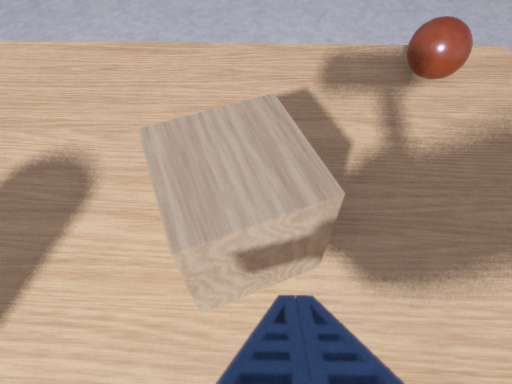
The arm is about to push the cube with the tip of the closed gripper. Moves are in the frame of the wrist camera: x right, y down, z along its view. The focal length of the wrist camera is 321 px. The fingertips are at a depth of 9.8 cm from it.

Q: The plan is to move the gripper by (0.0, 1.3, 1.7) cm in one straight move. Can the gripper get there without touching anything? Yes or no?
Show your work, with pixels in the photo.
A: Path of the gripper's tip: (295, 307) to (290, 325)
Height above the table: 5.1 cm to 3.0 cm
Nothing is in the way.
Answer: Yes
